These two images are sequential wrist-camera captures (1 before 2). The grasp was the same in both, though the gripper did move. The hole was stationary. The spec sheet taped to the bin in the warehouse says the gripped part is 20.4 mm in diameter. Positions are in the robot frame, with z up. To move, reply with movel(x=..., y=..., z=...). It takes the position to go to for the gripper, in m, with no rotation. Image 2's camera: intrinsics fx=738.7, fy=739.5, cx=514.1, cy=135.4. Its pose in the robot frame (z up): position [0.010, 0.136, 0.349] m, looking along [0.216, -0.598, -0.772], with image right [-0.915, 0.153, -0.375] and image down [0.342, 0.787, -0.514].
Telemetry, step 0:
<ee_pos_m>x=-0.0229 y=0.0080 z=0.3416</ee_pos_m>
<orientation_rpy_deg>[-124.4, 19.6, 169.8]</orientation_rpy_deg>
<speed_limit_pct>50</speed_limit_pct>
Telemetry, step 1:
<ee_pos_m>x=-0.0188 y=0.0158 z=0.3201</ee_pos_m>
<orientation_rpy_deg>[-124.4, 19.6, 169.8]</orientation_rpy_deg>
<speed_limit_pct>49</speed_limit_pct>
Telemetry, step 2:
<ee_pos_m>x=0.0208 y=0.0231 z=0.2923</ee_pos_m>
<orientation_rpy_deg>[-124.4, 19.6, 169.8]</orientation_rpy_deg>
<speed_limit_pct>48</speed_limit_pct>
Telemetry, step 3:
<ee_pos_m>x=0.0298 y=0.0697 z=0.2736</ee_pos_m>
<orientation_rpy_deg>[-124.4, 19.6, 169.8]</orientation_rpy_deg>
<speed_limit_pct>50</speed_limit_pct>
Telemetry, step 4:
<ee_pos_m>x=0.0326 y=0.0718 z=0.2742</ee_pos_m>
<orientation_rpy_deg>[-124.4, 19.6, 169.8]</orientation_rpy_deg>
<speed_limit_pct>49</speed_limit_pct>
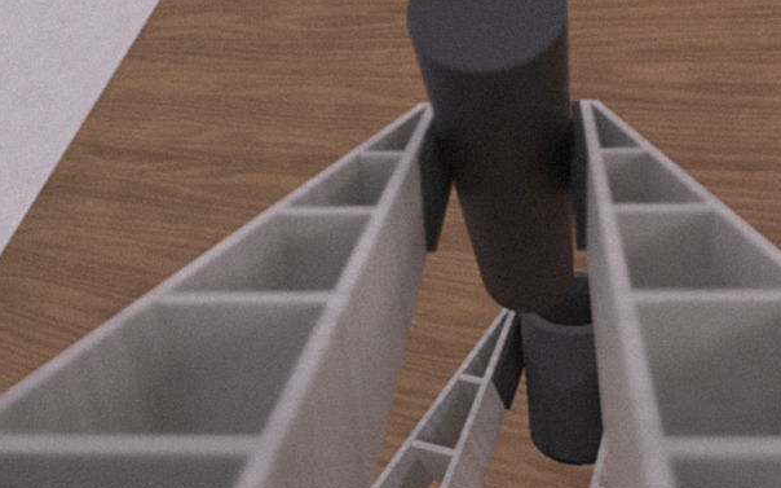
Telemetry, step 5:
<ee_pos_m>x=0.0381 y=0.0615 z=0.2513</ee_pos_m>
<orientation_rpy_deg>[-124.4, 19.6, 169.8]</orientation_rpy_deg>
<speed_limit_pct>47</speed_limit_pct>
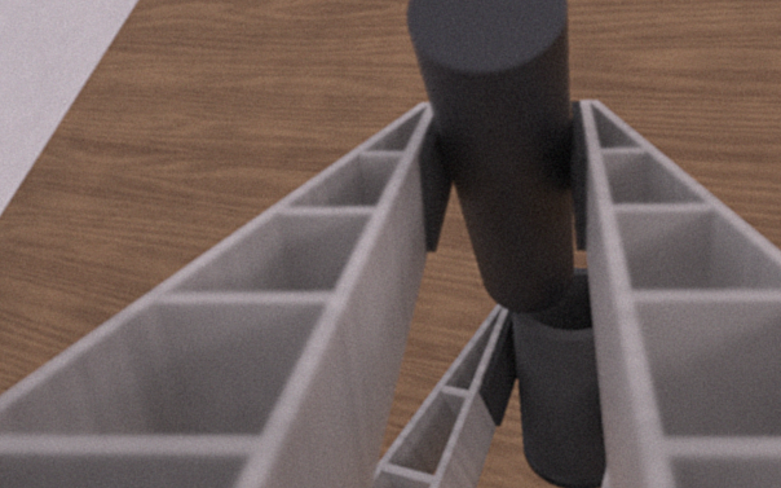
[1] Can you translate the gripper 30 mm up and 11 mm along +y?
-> movel(x=0.0381, y=0.0725, z=0.2813)

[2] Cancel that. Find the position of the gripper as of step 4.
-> x=0.0326 y=0.0718 z=0.2742
